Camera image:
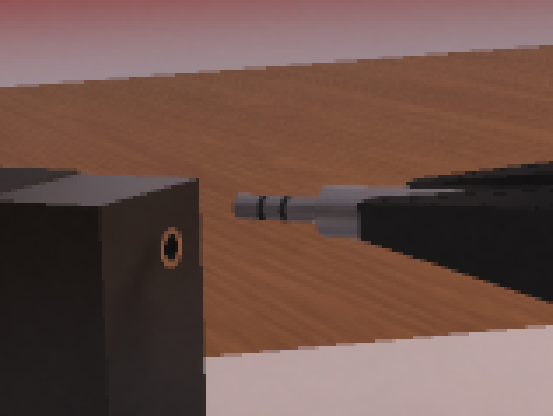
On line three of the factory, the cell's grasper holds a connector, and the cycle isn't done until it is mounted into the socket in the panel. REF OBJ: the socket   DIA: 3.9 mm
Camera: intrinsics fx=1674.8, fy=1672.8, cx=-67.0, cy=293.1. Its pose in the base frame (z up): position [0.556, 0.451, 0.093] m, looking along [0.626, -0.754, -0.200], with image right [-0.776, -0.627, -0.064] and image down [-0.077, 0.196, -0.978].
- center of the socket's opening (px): (171, 247)
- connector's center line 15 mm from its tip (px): (333, 211)
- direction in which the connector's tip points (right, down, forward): [-0.78, -0.08, 0.63]
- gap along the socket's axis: 11.2 mm
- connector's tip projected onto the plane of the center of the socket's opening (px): (168, 203)
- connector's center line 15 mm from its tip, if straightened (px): (333, 211)
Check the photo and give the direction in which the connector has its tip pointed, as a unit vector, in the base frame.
[1.00, 0.00, 0.00]
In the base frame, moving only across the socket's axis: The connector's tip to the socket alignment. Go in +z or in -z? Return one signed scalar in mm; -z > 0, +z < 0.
6.8
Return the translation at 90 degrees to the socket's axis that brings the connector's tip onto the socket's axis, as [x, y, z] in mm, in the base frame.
[0.0, -0.4, -6.8]
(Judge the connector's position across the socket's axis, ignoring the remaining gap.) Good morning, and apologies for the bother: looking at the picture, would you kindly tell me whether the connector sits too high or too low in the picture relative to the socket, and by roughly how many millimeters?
Too high, by 6.6 mm
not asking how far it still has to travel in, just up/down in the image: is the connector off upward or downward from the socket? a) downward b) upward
b
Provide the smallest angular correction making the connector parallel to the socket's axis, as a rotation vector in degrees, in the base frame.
[0, 0, 0]
